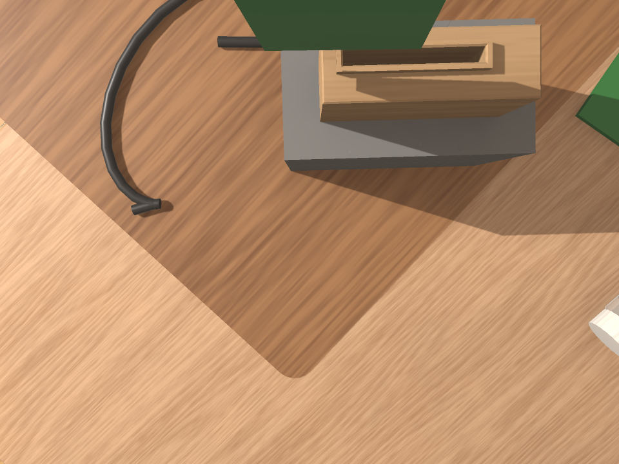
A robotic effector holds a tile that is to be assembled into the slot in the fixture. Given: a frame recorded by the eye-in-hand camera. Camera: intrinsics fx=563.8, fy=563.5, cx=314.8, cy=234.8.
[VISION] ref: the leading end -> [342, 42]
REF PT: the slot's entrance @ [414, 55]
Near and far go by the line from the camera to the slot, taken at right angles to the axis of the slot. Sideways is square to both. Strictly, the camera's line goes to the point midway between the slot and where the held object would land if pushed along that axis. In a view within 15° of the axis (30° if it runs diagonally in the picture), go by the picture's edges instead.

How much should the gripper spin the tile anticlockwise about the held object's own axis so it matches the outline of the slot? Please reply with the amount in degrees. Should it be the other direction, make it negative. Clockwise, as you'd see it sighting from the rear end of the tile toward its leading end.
2

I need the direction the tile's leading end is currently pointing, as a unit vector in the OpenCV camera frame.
[0.06, -0.08, 1.00]

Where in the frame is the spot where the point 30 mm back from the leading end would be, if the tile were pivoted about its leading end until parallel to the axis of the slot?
[348, 10]

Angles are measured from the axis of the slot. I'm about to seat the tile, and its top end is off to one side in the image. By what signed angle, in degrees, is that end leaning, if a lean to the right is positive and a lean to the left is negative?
-3°

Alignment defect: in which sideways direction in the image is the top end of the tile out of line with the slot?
Left

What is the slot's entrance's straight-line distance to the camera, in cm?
21.1 cm

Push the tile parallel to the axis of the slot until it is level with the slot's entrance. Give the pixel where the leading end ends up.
[339, 57]

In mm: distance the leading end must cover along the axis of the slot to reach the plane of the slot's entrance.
18.7 mm

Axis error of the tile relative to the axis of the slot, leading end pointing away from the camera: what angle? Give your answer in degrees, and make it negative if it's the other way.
3

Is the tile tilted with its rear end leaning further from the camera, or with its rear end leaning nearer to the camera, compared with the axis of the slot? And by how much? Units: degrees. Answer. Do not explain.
Nearer, 3°

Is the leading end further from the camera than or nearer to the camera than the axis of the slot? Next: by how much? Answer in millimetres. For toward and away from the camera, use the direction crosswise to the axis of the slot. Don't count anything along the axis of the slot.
Nearer, 12.1 mm

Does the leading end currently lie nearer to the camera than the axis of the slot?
Yes

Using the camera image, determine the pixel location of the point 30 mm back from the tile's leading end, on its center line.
[340, 12]

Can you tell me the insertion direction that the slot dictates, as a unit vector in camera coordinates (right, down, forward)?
[-0.01, -0.06, 1.00]

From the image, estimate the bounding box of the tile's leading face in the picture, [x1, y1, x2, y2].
[264, 33, 421, 51]

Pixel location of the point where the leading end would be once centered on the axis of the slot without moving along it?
[425, 40]

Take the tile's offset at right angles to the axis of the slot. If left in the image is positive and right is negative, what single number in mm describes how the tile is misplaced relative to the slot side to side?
+23.7 mm

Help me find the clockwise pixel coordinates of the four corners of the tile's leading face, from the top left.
[264, 35], [421, 33], [420, 49], [264, 51]
